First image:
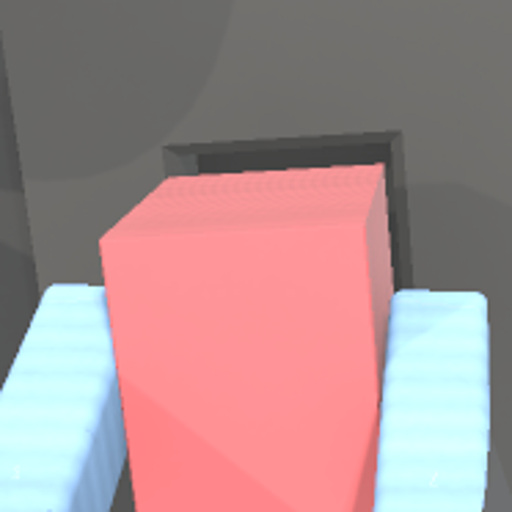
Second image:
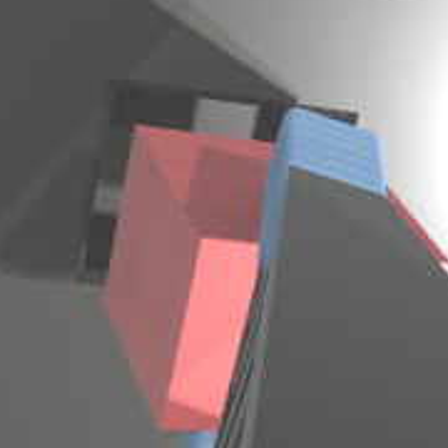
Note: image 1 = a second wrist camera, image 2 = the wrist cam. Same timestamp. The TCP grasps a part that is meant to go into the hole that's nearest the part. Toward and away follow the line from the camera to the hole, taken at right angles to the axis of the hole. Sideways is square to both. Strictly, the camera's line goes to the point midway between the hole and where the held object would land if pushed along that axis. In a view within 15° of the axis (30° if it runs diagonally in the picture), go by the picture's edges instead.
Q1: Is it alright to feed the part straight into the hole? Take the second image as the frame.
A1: Yes. It's lined up and straight, so push it straight in.
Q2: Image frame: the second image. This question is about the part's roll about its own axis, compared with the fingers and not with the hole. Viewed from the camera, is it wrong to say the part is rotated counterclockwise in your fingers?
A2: No
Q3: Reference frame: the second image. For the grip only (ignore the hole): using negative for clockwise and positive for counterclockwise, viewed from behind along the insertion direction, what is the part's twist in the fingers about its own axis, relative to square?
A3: 4.6°
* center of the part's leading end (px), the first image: (288, 300)
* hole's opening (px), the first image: (295, 280)
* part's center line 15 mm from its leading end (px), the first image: (266, 350)
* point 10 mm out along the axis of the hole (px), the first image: (282, 308)
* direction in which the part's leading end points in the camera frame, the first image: [0.00, -0.27, 0.96]
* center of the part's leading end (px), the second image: (231, 227)
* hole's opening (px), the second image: (215, 198)
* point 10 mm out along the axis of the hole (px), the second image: (240, 239)
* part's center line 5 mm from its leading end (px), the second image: (244, 249)
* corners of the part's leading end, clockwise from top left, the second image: (134, 123), (360, 153), (316, 320), (102, 301)
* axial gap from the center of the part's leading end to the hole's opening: 7 mm
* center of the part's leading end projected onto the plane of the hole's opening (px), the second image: (213, 199)
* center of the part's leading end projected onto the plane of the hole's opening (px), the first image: (297, 281)
